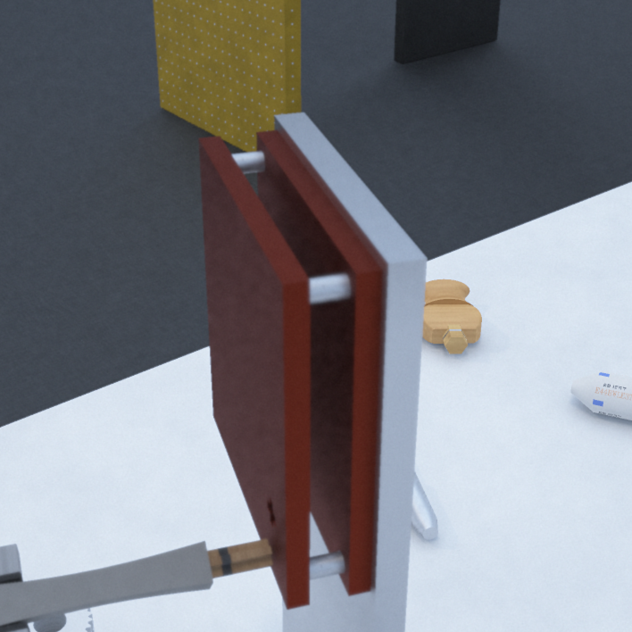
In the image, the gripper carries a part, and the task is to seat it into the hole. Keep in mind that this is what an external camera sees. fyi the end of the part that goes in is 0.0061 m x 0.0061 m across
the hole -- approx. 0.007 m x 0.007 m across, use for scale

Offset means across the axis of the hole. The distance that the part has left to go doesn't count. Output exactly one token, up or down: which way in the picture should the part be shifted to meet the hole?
up
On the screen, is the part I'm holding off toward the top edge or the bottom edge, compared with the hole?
bottom
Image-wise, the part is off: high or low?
Low
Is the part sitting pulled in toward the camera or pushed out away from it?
Pushed out away from the camera, 8.2 mm.
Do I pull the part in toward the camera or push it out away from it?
Pull it in toward the camera, 8.2 mm.
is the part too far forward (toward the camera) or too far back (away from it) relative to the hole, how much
too far back, 8.2 mm
